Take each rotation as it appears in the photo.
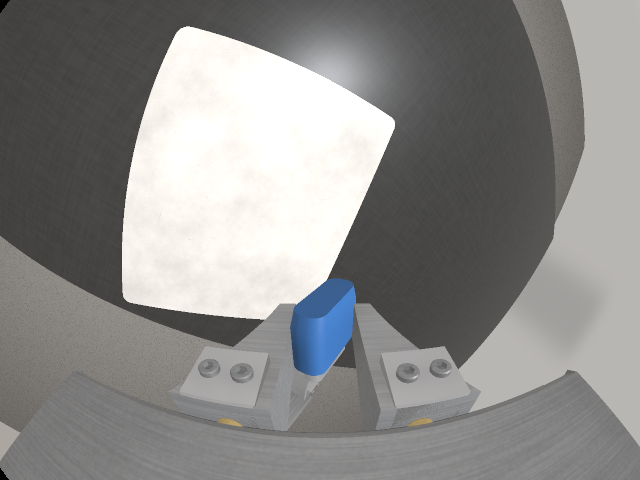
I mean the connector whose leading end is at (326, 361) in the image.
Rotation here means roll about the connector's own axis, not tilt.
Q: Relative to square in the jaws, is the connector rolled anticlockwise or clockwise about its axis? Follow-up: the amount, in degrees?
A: clockwise, 28°
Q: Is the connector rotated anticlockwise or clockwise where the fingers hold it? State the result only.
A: clockwise
